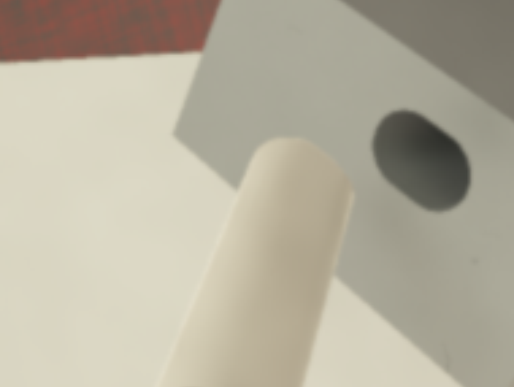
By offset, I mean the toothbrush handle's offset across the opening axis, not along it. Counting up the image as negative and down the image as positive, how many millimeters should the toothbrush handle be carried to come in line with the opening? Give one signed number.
+5 mm
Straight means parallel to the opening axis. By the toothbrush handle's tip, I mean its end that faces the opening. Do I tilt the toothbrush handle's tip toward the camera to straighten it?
Yes.
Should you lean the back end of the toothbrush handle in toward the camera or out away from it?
away
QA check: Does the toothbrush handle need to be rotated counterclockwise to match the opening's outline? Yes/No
Yes
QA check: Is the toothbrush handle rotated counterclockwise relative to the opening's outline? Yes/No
No
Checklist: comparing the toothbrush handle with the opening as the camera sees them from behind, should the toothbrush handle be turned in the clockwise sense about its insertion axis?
No
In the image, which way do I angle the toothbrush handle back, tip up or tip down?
Tip down
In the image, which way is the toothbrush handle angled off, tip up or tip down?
Tip up
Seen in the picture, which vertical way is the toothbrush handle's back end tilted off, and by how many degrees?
Down, 26°
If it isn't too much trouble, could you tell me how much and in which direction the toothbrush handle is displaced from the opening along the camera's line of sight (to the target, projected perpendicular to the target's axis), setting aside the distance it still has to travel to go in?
3 mm away from the camera
